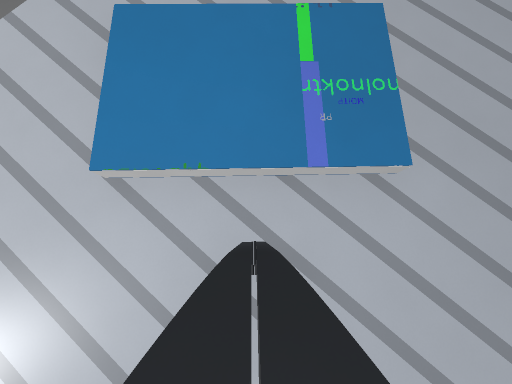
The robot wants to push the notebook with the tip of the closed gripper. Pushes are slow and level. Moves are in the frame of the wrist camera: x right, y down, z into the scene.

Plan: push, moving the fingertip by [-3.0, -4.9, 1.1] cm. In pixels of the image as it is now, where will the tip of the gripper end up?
[193, 141]

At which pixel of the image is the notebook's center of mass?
[251, 86]

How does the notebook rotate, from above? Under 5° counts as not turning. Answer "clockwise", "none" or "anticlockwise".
clockwise
